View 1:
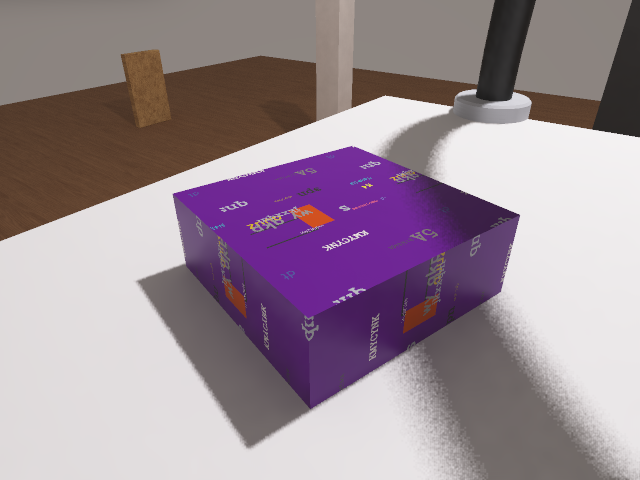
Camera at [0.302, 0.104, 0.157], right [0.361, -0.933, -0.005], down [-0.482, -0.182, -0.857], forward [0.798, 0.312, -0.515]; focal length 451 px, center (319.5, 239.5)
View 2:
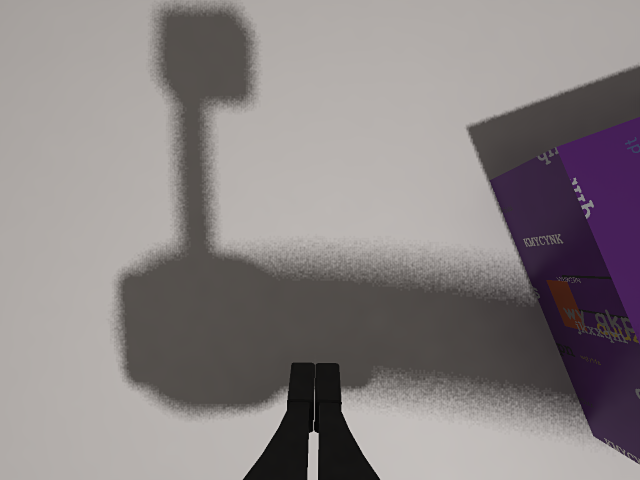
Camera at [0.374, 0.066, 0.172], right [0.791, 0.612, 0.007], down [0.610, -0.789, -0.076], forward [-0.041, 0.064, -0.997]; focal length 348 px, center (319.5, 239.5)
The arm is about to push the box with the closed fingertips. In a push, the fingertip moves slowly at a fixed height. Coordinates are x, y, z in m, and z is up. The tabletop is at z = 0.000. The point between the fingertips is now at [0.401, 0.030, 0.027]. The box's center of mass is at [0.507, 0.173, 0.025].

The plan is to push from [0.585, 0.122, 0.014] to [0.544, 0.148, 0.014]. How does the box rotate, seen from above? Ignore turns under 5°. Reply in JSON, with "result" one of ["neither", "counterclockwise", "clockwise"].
{"result": "neither"}
